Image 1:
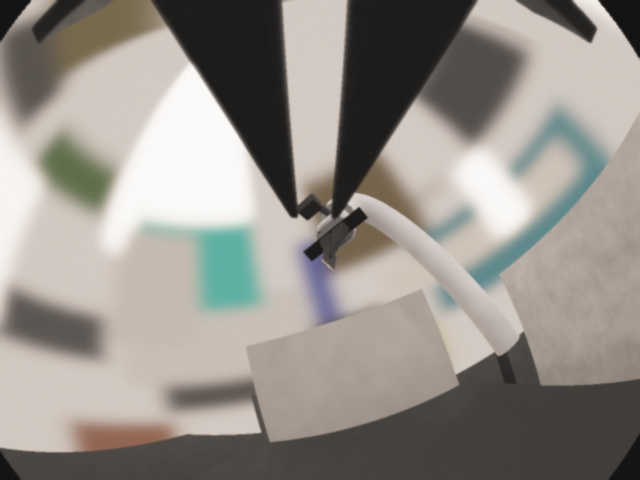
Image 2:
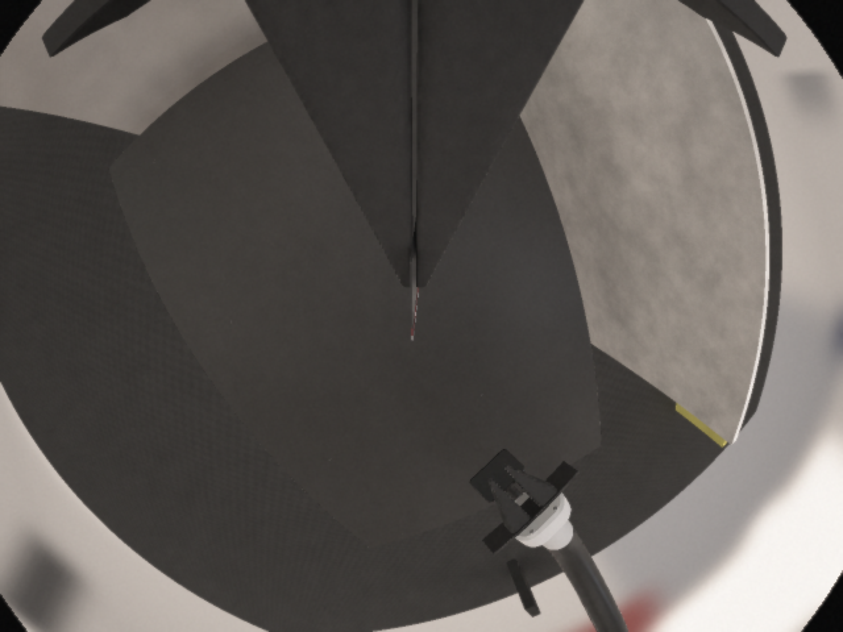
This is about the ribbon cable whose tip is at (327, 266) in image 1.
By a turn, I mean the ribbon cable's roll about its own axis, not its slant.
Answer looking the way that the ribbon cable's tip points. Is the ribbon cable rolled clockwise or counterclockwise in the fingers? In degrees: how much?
clockwise, 5 deg

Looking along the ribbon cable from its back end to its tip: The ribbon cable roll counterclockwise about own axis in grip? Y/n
no
